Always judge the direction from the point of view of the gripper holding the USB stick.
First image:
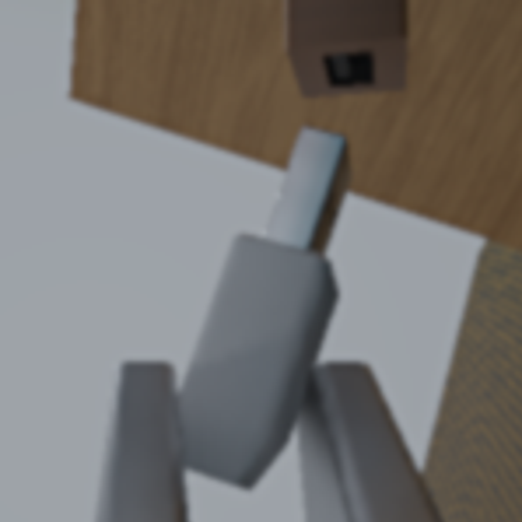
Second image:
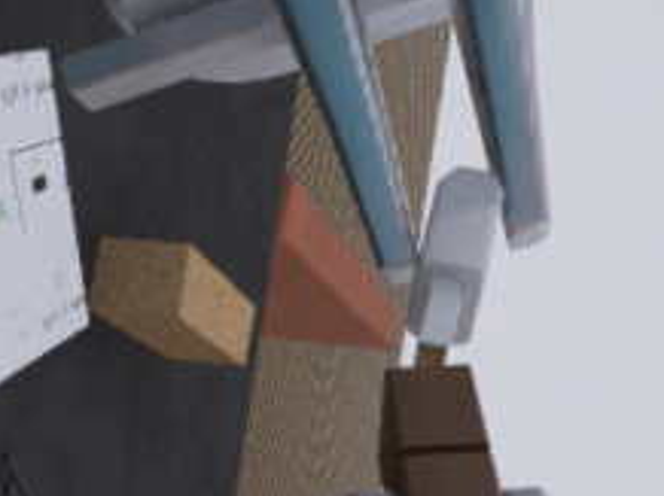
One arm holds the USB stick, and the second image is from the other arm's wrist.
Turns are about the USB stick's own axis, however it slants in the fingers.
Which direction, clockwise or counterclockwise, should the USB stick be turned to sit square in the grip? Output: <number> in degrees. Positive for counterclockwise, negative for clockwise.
-18
